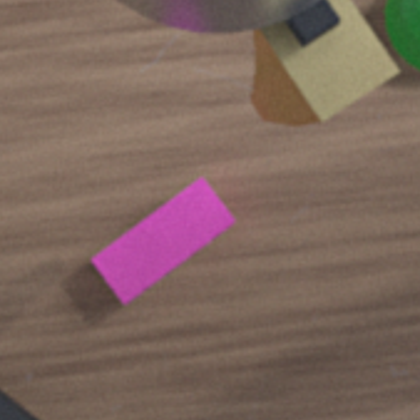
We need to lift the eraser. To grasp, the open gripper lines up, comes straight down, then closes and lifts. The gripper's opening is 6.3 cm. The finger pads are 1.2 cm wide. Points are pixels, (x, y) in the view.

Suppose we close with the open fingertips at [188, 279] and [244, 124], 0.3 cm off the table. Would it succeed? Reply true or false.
false
